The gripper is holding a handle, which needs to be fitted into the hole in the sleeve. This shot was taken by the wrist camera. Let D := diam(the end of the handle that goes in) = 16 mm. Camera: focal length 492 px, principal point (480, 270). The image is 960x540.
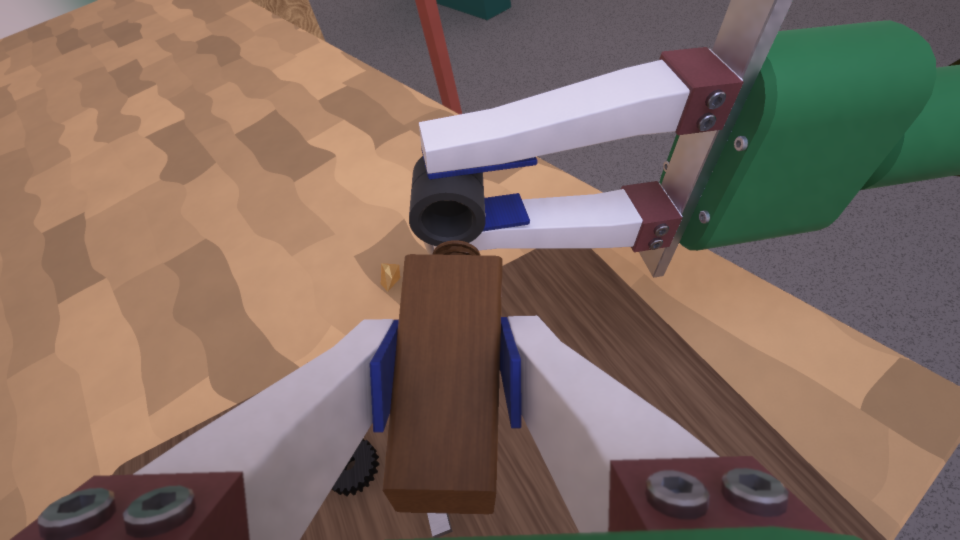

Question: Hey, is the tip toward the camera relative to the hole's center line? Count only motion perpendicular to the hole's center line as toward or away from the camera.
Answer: no
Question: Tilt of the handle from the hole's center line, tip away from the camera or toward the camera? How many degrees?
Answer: toward, 3°
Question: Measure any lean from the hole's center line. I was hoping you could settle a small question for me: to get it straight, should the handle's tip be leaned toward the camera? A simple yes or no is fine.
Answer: No
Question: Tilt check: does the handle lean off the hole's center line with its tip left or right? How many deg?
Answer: right, 3°
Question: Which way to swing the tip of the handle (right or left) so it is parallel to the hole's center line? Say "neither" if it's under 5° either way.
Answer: neither
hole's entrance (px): (447, 221)
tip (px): (456, 254)
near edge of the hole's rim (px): (447, 202)
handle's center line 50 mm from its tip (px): (447, 405)
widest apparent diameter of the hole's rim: 52 px
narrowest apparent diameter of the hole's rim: 37 px
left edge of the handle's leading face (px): (434, 253)
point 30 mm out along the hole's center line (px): (446, 294)
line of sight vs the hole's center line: 45°
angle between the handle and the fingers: 44°
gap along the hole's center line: 12 mm
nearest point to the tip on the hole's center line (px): (446, 249)
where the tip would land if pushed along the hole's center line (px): (456, 227)
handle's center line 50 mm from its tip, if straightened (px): (456, 401)
